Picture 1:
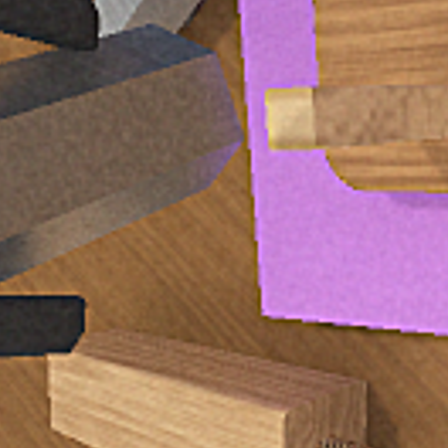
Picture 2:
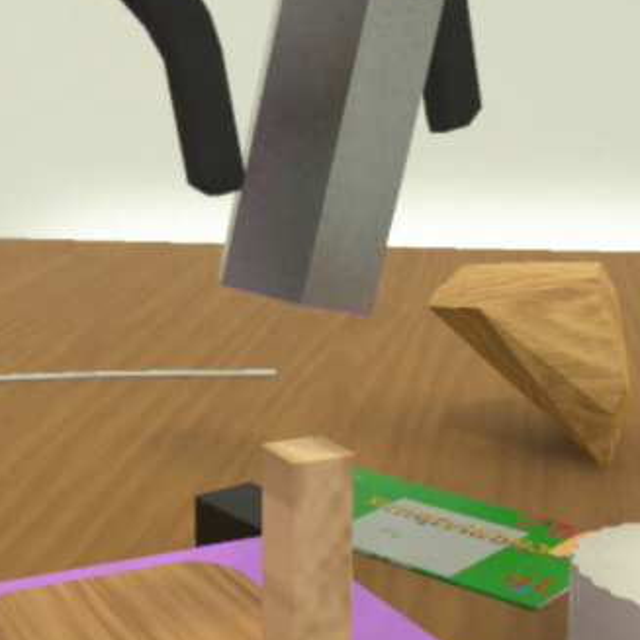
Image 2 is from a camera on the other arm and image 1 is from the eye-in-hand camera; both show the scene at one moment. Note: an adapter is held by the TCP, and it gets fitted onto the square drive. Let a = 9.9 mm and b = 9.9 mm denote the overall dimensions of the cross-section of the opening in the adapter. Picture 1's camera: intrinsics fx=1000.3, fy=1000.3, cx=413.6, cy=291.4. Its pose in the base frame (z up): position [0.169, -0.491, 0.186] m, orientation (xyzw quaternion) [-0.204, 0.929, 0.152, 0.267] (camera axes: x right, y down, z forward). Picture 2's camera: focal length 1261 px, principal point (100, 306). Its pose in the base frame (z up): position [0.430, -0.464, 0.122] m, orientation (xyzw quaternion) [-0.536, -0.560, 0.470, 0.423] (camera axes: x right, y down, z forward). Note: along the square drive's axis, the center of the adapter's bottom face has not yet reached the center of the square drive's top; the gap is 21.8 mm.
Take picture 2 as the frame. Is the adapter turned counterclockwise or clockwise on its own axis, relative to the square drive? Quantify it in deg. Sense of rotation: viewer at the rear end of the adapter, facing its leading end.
23° clockwise
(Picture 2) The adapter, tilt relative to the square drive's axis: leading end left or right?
Left
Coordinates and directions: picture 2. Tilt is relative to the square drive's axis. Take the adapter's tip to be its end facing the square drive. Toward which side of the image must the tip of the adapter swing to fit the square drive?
Right
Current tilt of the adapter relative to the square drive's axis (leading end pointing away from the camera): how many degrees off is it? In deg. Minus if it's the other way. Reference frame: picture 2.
-6
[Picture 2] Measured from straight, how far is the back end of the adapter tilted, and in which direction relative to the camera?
6°, away from the camera
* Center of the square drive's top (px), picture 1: (289, 119)
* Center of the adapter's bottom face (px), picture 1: (182, 106)
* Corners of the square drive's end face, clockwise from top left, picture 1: (264, 89), (311, 86), (315, 150), (268, 151)
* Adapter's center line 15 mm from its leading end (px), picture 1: (95, 138)
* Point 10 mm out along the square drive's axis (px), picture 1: (244, 121)
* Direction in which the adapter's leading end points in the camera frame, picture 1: [0.55, -0.40, 0.74]
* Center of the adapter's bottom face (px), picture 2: (291, 295)
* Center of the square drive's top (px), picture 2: (307, 449)
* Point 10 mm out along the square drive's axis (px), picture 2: (307, 378)
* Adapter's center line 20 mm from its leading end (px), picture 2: (324, 147)
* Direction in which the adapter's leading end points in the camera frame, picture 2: [-0.19, 0.97, 0.13]
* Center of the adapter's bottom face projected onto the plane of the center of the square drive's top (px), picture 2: (291, 451)
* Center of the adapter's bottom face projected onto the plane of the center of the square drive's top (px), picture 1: (289, 103)
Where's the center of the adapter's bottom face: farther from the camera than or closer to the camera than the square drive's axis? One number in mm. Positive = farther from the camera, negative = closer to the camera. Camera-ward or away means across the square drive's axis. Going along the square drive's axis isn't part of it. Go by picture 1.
-0.1
